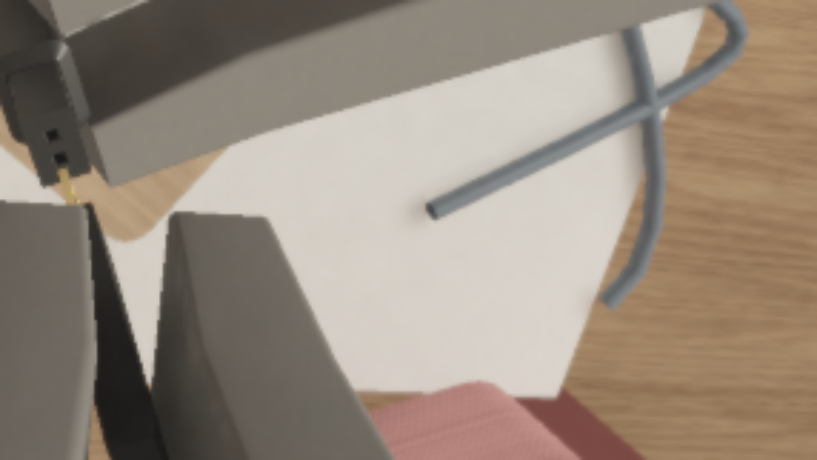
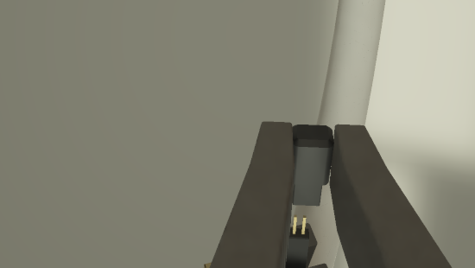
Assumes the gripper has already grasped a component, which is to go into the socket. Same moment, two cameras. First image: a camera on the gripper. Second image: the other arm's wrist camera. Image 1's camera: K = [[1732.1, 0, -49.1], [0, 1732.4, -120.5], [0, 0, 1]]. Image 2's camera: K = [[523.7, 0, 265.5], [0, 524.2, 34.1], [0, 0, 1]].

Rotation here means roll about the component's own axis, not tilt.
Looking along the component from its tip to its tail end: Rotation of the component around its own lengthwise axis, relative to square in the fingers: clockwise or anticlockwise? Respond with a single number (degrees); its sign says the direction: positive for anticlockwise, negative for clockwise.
-21
